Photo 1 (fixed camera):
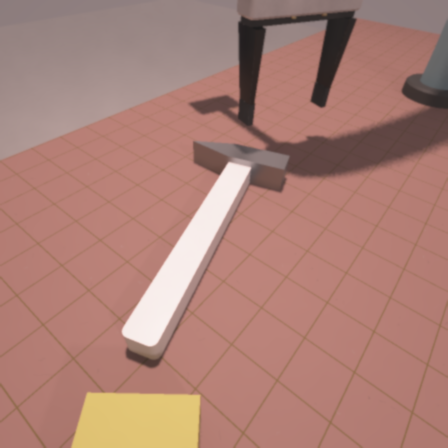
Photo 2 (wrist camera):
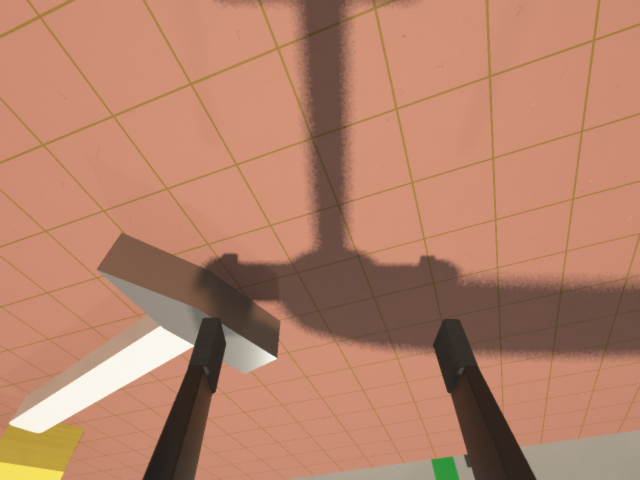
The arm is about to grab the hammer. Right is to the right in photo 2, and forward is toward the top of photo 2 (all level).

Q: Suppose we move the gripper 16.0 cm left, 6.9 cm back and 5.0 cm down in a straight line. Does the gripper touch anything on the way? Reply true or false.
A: true
